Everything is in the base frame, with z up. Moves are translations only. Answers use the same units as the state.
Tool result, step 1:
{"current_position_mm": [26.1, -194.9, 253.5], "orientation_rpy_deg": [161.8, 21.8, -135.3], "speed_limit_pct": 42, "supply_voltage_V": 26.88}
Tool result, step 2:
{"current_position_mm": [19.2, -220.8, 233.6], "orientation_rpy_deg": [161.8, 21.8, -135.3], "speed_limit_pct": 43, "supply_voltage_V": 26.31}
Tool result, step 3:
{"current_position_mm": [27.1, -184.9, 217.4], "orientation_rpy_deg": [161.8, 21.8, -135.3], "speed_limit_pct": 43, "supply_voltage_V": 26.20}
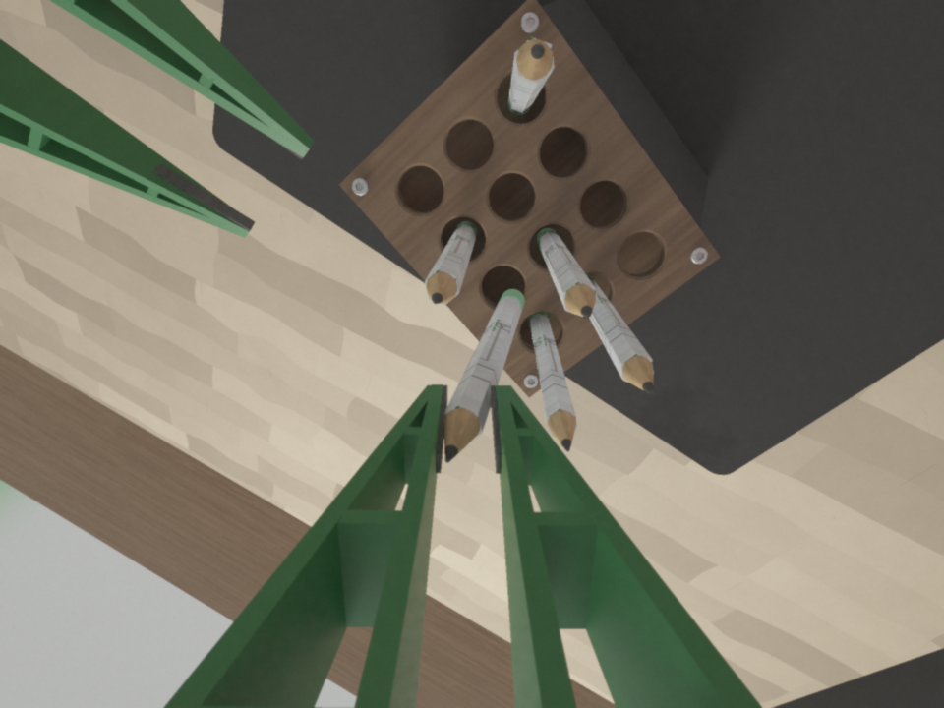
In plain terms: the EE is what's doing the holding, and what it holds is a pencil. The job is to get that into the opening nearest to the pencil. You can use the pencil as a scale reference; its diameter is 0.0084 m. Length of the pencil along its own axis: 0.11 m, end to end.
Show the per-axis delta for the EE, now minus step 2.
[7.9, 35.9, -16.2]
